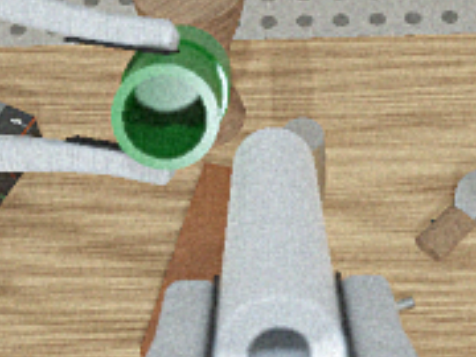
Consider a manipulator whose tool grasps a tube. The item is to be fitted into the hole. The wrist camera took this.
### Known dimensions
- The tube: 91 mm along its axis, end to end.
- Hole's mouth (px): (164, 118)
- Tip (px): (273, 167)
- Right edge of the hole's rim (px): (207, 118)
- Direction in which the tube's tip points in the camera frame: [0.01, -0.32, 0.95]
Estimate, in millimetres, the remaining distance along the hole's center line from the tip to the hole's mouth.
Can't tell exactly when looking along the axis: about 23 to 49 mm. A look from the side would help.
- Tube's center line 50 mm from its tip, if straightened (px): (276, 249)
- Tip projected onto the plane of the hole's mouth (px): (272, 136)
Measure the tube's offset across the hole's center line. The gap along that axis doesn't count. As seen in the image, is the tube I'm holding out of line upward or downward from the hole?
downward
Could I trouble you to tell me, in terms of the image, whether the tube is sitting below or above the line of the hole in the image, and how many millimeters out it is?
Below, 4.3 mm
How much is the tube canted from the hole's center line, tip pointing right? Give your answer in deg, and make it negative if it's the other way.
0
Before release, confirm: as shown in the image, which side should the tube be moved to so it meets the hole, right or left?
Left
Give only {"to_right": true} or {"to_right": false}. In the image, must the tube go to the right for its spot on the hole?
{"to_right": false}
